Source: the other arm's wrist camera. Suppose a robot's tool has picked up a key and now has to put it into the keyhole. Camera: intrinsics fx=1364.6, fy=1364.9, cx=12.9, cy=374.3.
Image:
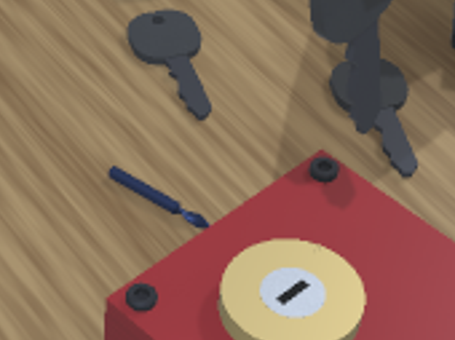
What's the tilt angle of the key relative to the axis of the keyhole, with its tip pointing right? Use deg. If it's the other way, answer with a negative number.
11
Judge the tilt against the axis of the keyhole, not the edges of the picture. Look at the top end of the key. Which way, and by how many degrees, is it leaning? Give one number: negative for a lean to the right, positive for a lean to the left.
+11°
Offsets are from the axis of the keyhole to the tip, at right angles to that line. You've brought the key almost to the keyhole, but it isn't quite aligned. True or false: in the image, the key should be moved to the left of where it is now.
True
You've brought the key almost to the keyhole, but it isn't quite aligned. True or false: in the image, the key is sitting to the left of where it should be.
False
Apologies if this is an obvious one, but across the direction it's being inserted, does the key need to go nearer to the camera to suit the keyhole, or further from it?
nearer
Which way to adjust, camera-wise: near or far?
Near.
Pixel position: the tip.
[364, 129]
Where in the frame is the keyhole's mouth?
[292, 292]
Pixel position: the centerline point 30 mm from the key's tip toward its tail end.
[359, 8]
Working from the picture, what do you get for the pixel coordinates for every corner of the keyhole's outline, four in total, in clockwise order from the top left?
[275, 299], [301, 279], [310, 285], [283, 305]
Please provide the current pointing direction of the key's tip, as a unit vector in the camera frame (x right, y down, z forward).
[0.23, 0.58, 0.78]
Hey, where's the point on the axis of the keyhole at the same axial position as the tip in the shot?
[319, 169]
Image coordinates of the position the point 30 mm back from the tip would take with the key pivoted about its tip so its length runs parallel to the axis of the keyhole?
[394, 4]
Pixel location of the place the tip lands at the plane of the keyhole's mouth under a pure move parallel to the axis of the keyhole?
[333, 254]
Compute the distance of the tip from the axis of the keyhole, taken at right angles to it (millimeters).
15 mm
